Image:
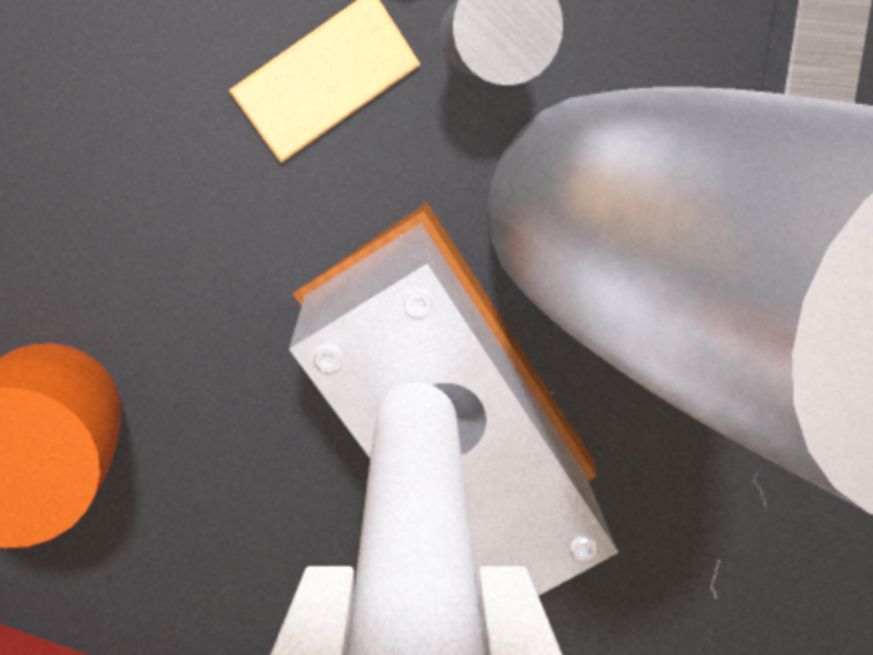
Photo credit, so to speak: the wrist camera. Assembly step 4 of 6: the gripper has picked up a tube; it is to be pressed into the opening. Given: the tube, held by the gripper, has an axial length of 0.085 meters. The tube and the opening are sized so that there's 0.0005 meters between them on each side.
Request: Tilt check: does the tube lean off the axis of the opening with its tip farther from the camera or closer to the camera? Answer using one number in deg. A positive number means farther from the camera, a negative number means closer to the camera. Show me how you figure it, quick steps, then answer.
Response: If it were straight, the tube would be seen about 27° from end-on
It's seen about 22° from end-on
Its back end leans 27 - 22 = 5° closer to the camera, so its tip points farther from the camera
Answer: +5

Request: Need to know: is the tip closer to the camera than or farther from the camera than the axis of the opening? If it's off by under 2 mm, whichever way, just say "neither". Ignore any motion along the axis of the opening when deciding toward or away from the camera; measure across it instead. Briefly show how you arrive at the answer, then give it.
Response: Tip at (416, 421), opening at (444, 421)
Gap along the axis ≈ 0.9 mm
Pushed straight in, it lands at (416, 419)
Its miss has a component of 5.3 px closer to the camera
Scale that way ≈ 4.43 px/mm
Offset = 5.3 / 4.43 = 1.2 mm
Answer: neither

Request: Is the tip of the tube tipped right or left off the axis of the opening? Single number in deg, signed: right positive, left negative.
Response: +1

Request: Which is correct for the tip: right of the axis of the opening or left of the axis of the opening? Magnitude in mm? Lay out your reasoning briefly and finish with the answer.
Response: Tip at (416, 421), opening at (444, 421)
Gap along the axis ≈ 0.9 mm
Pushed straight in, it lands at (416, 419)
Its miss has a component of 27.7 px left
Scale that way ≈ 4.92 px/mm
Offset = 27.7 / 4.92 = 5.6 mm
Answer: 5.6 mm left
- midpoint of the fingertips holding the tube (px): (416, 609)
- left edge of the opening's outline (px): (401, 425)
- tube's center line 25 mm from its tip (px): (416, 475)
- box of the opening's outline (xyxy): [401, 382, 486, 459]
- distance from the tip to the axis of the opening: 5.8 mm
